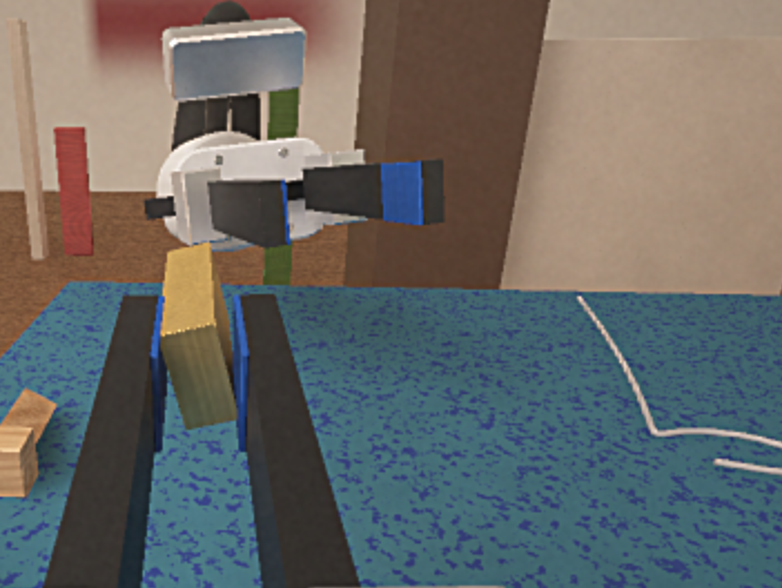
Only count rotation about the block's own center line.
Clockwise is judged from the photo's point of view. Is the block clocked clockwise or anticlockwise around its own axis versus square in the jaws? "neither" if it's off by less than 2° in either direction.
Anticlockwise
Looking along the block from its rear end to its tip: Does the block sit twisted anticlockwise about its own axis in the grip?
Yes
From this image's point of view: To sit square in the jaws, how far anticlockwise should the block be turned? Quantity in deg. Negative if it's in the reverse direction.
-13
